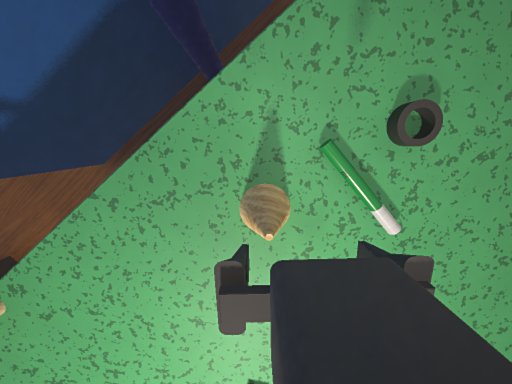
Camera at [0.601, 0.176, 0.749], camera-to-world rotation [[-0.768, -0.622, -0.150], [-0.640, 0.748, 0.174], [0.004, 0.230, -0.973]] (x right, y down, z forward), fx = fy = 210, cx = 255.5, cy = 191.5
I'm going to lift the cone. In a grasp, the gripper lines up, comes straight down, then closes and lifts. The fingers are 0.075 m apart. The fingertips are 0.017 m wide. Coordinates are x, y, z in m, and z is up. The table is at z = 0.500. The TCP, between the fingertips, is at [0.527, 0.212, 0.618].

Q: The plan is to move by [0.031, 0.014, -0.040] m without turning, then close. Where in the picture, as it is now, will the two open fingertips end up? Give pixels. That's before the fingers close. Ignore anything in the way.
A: [212, 221] and [298, 219]

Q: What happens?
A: The fingers miss it, and close on air.

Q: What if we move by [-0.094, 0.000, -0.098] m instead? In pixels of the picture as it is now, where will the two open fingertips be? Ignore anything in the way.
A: [311, 257] and [372, 255]

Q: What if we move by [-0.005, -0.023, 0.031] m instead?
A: [282, 258] and [421, 255]

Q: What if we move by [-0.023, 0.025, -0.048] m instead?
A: [252, 260] and [331, 258]

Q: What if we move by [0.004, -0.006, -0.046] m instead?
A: [251, 220] and [334, 218]

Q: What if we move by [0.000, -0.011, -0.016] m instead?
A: [258, 233] and [357, 231]

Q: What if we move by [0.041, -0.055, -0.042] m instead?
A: [254, 152] and [346, 149]

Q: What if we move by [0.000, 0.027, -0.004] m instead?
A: [225, 277] and [327, 274]

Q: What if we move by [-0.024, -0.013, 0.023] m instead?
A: [293, 281] and [419, 278]
